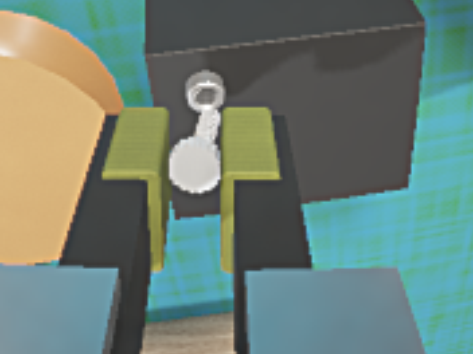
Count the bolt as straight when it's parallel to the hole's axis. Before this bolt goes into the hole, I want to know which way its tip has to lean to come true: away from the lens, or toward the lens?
Toward the lens
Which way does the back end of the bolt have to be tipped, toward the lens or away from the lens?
Away from the lens
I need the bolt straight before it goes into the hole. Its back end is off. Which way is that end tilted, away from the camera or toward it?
Toward the camera.
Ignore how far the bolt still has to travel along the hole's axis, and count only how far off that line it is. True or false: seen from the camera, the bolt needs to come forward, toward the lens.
True
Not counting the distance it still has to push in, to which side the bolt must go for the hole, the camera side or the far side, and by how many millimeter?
To the camera side, 4.4 mm.
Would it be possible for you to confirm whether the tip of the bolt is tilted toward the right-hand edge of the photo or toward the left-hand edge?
It is tilted toward the right-hand edge.
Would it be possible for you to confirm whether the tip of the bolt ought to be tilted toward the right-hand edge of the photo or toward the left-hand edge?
It ought to be tilted toward the left-hand edge.
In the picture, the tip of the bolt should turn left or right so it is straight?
left
